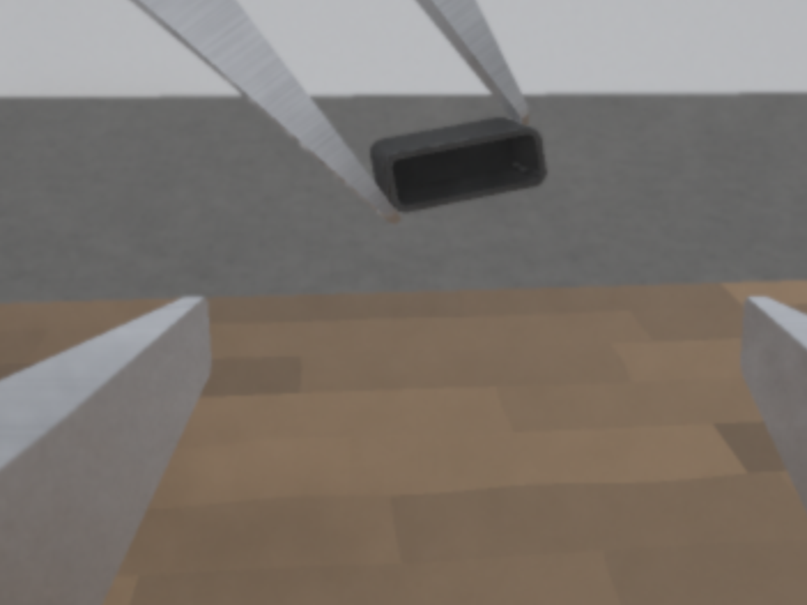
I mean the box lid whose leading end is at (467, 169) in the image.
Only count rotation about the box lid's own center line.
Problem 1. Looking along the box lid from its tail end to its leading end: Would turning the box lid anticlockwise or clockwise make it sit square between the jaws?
Clockwise

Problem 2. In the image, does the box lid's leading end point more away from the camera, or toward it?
Toward

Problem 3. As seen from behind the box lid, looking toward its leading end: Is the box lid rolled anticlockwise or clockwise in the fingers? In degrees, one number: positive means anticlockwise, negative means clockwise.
+26

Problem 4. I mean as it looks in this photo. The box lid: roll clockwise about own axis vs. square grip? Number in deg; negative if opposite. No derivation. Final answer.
+26
